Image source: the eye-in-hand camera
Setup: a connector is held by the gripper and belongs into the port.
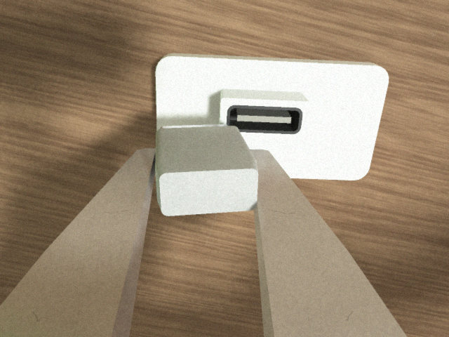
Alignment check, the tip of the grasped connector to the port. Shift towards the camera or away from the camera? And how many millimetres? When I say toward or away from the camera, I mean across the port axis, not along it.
Towards, 1.2 mm
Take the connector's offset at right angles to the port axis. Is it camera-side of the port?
No.
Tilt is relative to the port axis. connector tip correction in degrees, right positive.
8
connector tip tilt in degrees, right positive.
-8
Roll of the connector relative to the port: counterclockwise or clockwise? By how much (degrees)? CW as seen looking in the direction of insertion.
Counterclockwise, 2°
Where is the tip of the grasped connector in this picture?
(195, 134)
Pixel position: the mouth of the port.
(264, 119)
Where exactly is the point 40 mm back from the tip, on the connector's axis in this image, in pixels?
(208, 187)
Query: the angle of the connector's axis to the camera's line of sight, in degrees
20°
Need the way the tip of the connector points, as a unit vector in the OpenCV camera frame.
[-0.15, -0.41, 0.90]
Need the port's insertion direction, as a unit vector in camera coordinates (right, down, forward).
[-0.02, -0.42, 0.91]
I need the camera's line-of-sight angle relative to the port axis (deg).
19°
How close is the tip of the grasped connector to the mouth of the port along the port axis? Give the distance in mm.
4.8 mm
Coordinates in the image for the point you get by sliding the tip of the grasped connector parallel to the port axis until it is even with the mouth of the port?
(196, 130)
